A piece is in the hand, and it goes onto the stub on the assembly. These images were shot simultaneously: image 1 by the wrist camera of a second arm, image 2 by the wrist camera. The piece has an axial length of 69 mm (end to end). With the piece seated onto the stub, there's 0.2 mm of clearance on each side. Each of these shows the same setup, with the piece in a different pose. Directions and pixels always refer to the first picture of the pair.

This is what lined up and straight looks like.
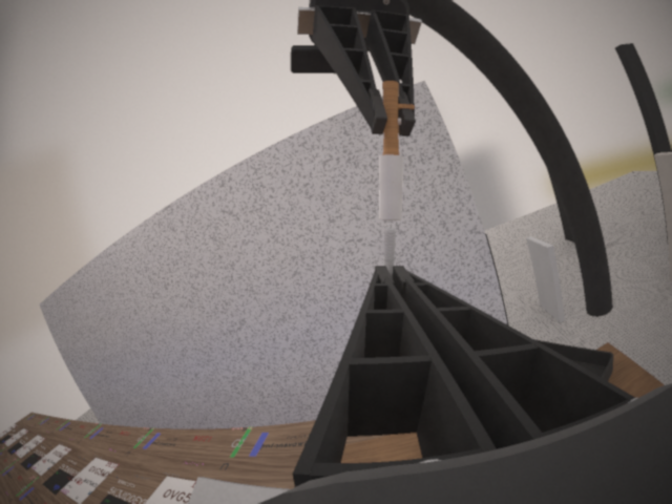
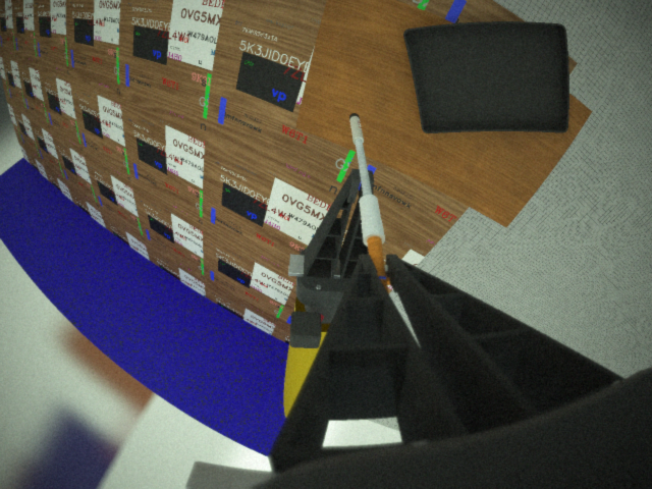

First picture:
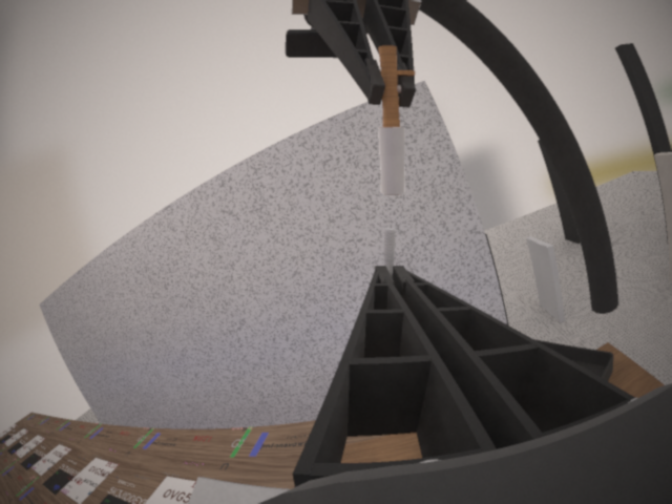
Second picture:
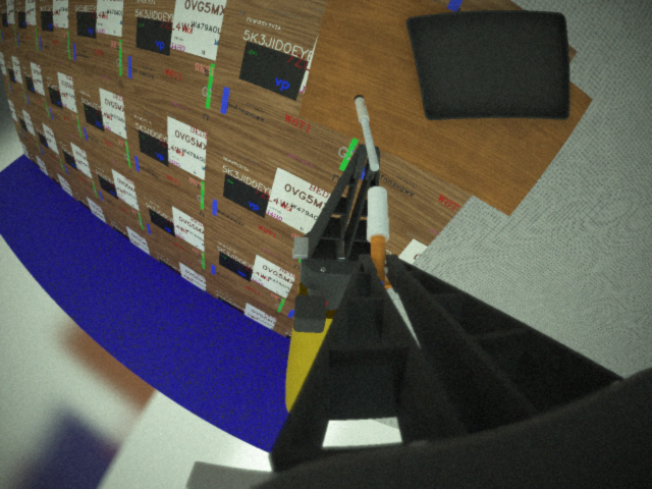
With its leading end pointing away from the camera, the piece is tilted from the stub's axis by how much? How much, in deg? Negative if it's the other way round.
12
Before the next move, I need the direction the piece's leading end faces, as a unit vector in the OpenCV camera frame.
[0.06, 0.91, 0.41]

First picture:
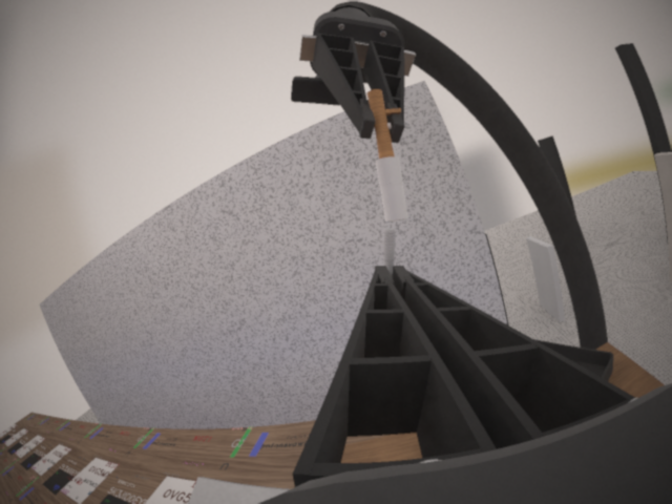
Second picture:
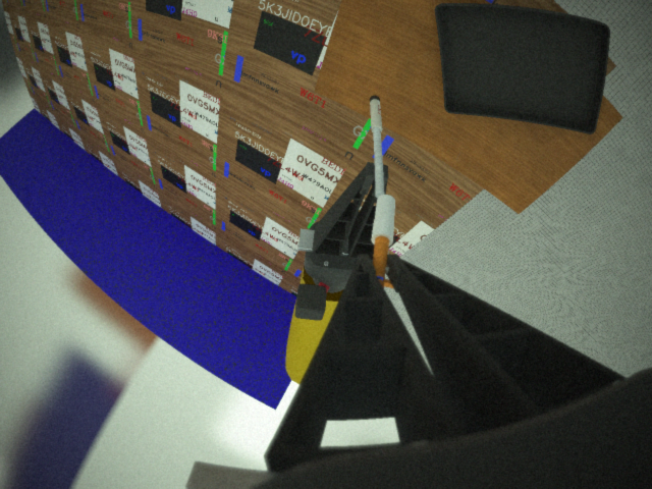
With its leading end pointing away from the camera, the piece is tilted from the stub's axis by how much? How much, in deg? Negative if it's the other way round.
-6
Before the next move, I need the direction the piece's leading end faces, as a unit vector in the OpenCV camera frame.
[0.15, 0.99, 0.08]
